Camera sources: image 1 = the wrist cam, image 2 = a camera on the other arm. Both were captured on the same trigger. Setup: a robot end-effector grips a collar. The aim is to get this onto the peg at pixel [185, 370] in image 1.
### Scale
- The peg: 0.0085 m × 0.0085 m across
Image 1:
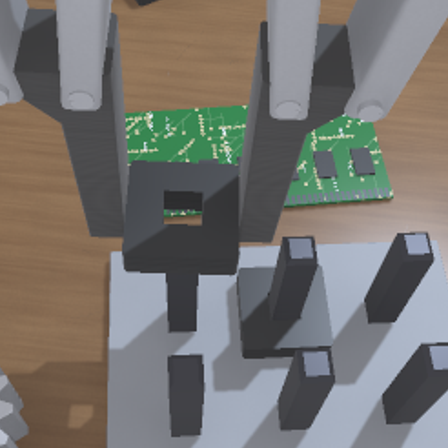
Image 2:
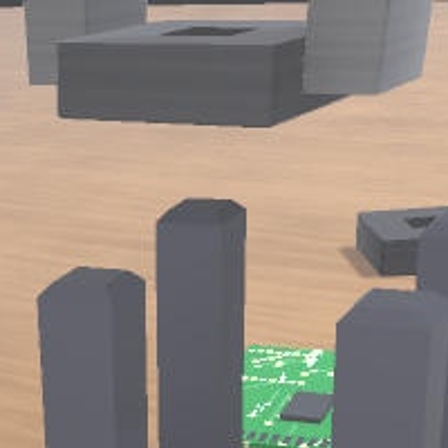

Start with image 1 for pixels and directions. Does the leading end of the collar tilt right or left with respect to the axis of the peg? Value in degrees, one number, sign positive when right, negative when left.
-1
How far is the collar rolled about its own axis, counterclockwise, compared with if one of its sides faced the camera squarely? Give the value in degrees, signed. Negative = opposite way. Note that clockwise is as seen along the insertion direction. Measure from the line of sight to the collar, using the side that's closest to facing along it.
0
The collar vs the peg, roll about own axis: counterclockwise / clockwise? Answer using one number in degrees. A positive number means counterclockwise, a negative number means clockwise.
-4
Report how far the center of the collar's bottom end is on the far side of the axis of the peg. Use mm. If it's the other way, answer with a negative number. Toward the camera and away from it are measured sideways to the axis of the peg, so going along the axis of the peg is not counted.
32.6
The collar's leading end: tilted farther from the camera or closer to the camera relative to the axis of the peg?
Closer
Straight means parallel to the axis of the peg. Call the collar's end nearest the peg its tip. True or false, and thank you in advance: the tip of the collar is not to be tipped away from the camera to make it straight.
False
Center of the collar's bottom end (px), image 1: (182, 226)
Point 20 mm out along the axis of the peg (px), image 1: (186, 339)
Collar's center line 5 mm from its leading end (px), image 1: (182, 215)
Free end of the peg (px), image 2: (90, 275)
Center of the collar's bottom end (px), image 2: (207, 106)
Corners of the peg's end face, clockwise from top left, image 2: (53, 281), (78, 266), (127, 269), (104, 285)
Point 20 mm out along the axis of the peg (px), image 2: (83, 75)
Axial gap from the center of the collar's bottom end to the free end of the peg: 11.3 mm
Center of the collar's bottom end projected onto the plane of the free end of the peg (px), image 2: (207, 201)
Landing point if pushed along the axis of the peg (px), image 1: (182, 247)
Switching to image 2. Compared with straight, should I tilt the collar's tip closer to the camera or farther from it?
Farther from the camera.
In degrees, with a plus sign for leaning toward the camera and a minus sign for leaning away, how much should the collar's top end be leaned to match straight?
+2°
